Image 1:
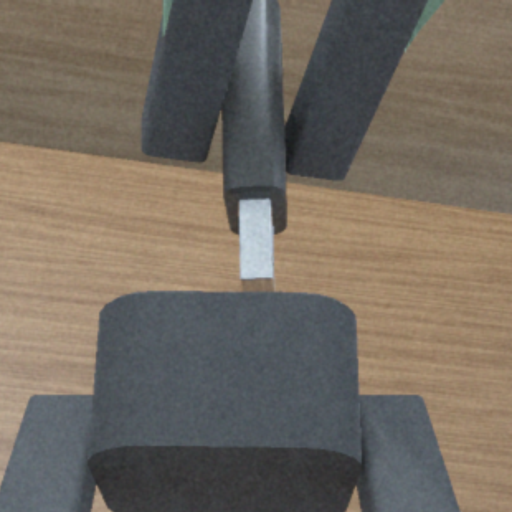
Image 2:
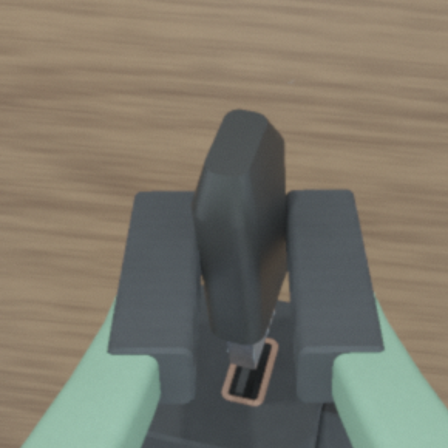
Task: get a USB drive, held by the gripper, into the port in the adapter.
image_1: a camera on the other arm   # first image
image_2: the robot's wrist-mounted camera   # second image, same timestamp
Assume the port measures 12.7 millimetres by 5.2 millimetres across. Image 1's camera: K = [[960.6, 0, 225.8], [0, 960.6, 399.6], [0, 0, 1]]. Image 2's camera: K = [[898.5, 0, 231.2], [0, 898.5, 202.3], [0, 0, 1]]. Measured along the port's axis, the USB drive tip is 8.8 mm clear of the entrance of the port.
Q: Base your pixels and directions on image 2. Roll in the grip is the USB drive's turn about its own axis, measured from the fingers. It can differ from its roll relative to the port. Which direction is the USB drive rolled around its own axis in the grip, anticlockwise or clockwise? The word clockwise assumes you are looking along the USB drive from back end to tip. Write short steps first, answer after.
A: Across its tip, its midline runs from [240, 333] to [265, 339]
Square in the fingers, that would run from [239, 336] to [266, 335]
So it's rolled about 18° clockwise
=> Clockwise

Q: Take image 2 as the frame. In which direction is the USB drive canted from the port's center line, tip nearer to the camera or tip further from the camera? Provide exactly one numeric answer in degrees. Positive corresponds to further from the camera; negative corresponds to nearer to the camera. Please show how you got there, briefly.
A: Tip at [252, 336]
30 mm back along its center line: [243, 227]
If it were straight, that would be at [258, 202]
The difference has a component of 23.8 px nearer to the camera
At about 4.73 px/mm, that's 23.8 / 4.73 = 5.0 mm
Its back end leans asin(5.0 / 30) = 10° that way, so its tip points further from the camera
=> 10

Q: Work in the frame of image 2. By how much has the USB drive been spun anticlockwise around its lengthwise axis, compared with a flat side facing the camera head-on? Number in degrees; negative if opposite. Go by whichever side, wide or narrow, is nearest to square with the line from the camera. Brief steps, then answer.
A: Across its tip, its midline runs from [240, 333] to [265, 339]
Square to the camera, that would run from [239, 337] to [266, 335]
So it's rolled about 21° clockwise
=> -21

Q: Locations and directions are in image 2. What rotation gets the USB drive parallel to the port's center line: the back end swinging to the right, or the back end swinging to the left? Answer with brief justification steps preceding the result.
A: Tip at [252, 336]
30 mm back along its center line: [243, 227]
If it were straight, that would be at [258, 202]
The difference has a component of 13.9 px to the left
At about 7.01 px/mm, that's 13.9 / 7.01 = 2.0 mm
Its back end leans asin(2.0 / 30) = 4° that way, so its tip points to the right
=> Right

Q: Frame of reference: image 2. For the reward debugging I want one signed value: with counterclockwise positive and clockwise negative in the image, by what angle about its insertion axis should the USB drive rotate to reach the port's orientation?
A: 4°
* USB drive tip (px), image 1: [258, 293]
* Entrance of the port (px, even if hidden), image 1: [257, 348]
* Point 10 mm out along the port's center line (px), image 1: [257, 285]
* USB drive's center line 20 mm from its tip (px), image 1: [255, 164]
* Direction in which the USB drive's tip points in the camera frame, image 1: [0.02, 0.98, -0.21]
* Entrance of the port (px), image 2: [250, 368]
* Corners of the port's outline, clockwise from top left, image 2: [244, 338], [273, 344], [257, 401], [226, 394]
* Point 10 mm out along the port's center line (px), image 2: [252, 331]
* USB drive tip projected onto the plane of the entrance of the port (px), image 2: [251, 369]
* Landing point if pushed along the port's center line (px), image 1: [258, 348]
